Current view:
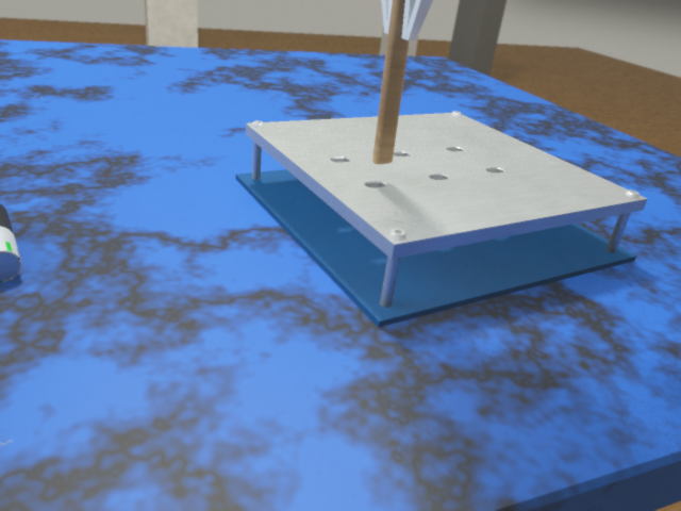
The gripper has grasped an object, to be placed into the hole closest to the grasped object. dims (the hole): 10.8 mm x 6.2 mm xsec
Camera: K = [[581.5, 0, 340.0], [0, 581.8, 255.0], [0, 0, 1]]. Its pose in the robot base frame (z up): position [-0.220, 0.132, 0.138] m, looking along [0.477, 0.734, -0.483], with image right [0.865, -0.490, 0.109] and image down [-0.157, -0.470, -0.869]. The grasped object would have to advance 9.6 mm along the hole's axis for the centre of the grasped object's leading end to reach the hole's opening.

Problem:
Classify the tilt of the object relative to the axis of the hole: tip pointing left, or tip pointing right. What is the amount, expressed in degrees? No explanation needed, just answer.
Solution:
1° right

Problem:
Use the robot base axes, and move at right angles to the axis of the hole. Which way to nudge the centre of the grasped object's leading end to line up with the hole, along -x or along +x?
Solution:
-x

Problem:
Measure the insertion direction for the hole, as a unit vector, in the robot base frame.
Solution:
[0.00, 0.00, -1.00]

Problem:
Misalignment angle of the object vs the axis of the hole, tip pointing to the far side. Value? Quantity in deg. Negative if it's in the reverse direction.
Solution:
-1

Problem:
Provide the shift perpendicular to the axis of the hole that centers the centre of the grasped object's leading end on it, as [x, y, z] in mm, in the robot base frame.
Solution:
[-3.8, -2.6, 0.0]

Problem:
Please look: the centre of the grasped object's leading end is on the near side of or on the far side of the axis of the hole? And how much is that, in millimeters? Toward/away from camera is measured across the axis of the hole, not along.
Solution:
4 mm to the far side

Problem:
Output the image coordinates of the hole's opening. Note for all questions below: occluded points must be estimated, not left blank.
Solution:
[375, 184]

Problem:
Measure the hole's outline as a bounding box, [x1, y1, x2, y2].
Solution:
[365, 181, 386, 187]

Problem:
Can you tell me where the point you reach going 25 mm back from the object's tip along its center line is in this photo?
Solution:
[389, 109]

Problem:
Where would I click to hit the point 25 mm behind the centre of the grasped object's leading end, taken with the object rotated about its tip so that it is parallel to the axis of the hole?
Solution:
[390, 110]
